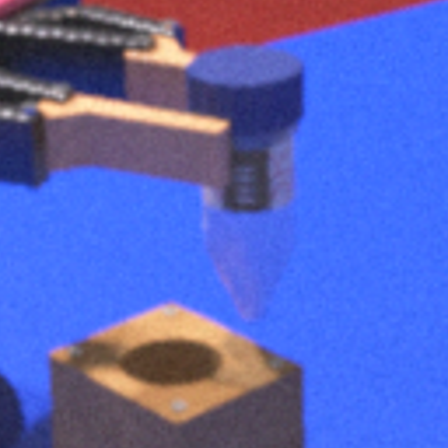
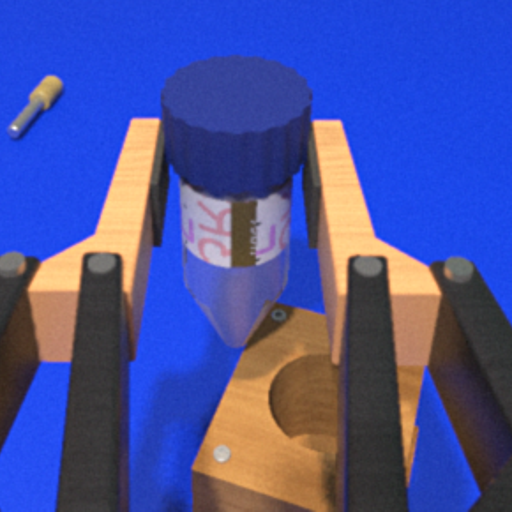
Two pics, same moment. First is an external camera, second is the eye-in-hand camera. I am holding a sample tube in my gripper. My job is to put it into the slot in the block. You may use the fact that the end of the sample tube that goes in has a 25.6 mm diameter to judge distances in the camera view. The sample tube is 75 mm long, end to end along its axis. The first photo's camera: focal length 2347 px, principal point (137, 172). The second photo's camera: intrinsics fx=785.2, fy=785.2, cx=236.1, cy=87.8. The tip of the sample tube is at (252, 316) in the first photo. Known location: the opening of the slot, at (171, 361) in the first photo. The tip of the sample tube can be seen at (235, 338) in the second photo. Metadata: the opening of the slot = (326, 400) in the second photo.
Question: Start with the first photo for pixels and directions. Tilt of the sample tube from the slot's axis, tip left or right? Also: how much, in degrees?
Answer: 0°
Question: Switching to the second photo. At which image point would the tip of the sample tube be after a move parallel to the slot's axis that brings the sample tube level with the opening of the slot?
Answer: (235, 356)
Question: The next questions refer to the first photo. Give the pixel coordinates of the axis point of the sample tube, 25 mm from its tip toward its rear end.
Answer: (250, 235)
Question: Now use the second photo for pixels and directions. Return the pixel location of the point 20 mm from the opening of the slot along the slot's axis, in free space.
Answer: (332, 344)
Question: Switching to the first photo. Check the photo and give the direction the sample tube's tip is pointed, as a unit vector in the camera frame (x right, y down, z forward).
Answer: [0.05, 0.92, 0.38]
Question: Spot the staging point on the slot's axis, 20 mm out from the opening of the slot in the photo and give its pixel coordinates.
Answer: (169, 297)
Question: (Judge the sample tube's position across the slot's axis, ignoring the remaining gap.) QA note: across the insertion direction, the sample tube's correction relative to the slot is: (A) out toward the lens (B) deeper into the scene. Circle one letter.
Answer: A
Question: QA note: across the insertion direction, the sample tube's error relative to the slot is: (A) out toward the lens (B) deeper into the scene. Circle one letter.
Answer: B
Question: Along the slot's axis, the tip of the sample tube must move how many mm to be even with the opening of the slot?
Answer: 6.8 mm
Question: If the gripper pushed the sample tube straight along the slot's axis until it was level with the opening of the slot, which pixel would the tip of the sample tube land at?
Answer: (253, 337)
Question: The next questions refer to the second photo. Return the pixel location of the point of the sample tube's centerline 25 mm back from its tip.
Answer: (235, 266)
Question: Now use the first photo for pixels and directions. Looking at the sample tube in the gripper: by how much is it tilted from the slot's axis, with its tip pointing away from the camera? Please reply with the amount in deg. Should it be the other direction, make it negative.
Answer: -1
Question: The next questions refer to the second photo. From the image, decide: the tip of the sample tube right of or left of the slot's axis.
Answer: Left
